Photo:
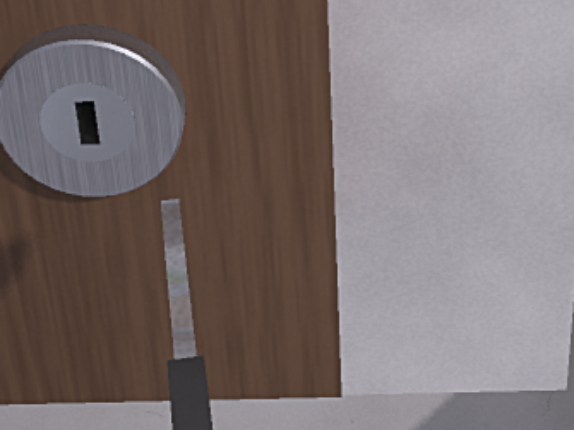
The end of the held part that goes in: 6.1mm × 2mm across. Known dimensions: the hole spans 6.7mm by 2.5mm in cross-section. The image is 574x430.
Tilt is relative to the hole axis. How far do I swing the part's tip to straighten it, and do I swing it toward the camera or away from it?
8°, toward the camera
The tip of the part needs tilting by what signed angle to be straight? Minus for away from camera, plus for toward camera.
+8°
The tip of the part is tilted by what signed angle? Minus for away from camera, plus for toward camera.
-8°
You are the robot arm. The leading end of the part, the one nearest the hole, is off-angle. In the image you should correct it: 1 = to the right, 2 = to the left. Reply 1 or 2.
1
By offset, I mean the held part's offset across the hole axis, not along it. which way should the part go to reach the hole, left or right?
left
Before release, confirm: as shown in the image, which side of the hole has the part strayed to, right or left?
Right
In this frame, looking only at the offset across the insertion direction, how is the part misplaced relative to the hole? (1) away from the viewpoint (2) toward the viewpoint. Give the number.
2
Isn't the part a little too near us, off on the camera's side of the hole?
Yes
